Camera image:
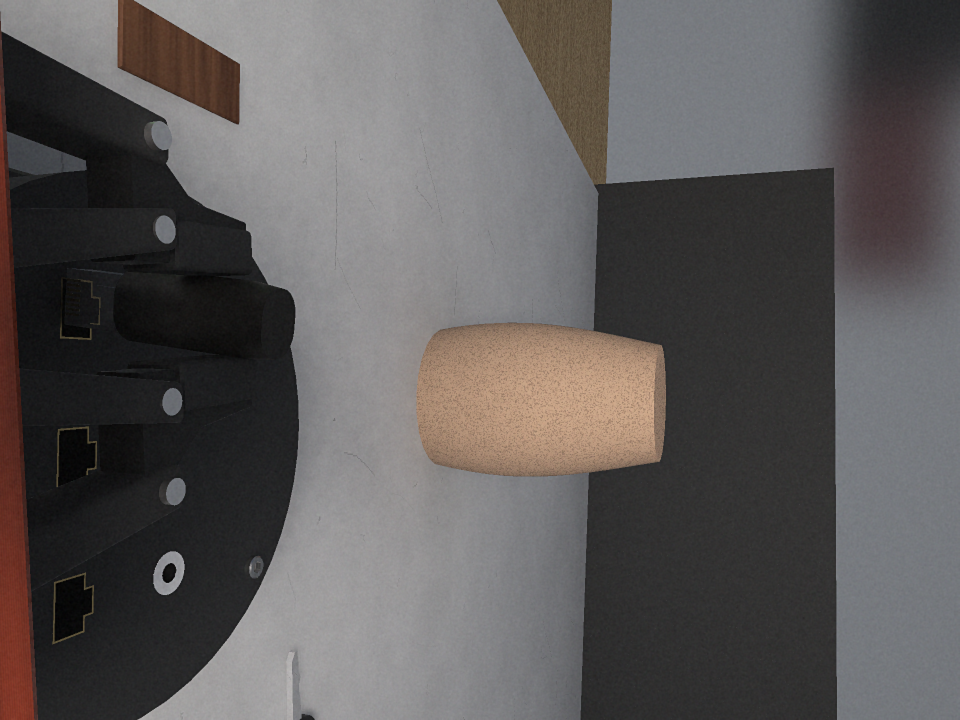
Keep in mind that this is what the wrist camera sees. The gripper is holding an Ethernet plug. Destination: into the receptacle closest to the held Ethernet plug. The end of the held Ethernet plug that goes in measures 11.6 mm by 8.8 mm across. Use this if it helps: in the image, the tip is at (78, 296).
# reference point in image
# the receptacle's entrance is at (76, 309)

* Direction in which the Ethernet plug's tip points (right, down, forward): [-0.94, -0.13, 0.30]
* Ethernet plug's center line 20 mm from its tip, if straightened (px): (153, 294)
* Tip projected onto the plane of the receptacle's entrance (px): (71, 296)
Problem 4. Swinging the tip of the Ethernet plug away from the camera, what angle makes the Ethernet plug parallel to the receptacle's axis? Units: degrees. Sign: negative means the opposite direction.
1
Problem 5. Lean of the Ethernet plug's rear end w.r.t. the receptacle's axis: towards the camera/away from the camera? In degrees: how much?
1 degree away
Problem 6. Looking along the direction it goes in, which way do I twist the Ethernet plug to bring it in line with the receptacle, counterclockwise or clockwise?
Twist it 5° clockwise.
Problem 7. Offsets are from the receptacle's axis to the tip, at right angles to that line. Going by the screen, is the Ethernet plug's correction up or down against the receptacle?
The correction is down on the screen.
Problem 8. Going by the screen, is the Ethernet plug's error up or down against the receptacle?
The error is up on the screen.
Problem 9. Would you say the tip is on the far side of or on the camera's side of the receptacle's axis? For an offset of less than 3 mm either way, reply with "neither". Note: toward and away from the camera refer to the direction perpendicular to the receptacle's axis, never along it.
neither
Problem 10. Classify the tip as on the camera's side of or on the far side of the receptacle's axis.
Camera's side
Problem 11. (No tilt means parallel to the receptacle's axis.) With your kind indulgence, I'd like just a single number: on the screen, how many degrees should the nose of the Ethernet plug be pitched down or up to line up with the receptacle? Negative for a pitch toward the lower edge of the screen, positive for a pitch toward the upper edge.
-7°
